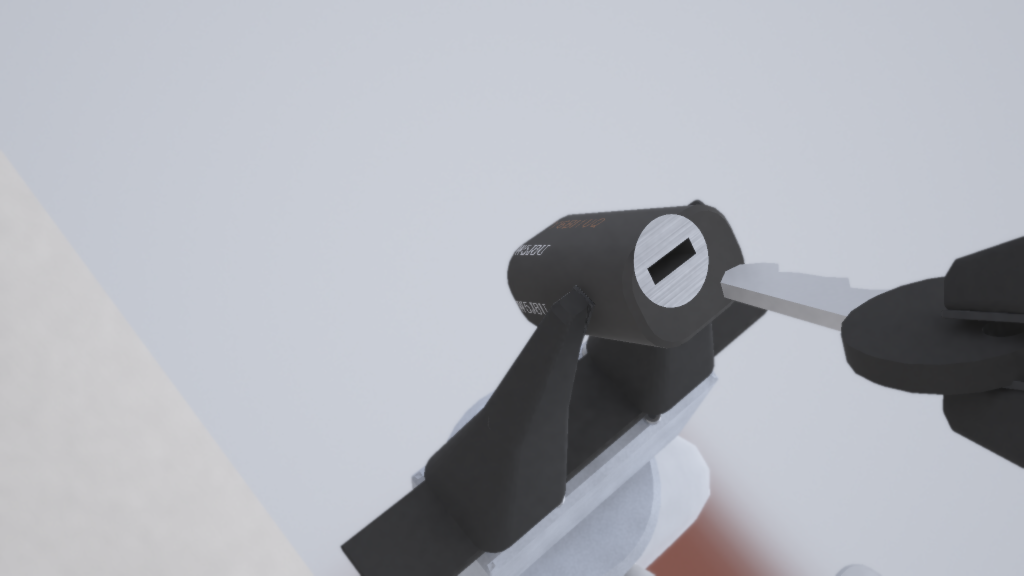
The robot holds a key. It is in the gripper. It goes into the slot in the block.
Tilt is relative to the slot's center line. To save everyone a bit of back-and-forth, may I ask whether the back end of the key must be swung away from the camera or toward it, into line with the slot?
Away
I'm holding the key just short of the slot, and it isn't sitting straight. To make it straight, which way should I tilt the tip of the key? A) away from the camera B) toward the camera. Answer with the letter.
B
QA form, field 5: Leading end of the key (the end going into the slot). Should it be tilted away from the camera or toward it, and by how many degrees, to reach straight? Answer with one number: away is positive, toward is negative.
-6°
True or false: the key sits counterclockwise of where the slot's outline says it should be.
False.
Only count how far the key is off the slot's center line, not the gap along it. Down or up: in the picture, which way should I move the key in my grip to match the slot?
up
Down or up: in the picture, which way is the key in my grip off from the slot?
down
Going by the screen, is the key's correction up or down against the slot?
The correction is up on the screen.
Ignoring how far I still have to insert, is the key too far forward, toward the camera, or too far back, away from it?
It's too far back.
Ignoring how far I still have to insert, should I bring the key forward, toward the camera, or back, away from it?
I should bring it forward.
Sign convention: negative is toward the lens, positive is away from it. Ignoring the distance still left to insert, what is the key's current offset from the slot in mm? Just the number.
3
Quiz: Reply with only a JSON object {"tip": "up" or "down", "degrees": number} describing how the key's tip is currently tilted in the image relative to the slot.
{"tip": "up", "degrees": 7}
